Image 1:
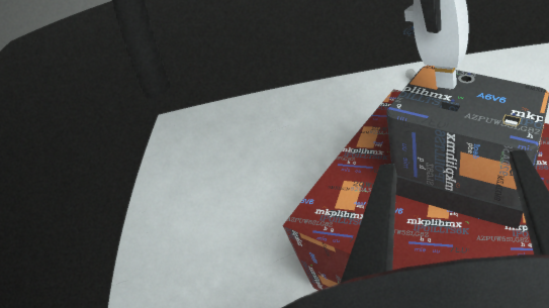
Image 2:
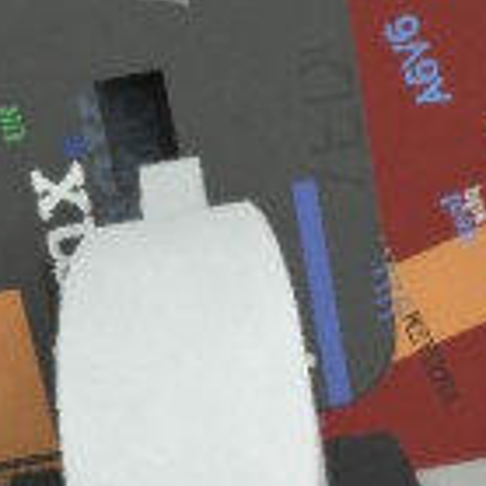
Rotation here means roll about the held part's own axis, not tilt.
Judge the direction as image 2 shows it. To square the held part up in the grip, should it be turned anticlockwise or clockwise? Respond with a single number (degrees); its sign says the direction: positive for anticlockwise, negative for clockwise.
-5
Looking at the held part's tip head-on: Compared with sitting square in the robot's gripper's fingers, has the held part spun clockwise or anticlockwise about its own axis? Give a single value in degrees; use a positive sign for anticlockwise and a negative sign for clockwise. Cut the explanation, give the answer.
-5
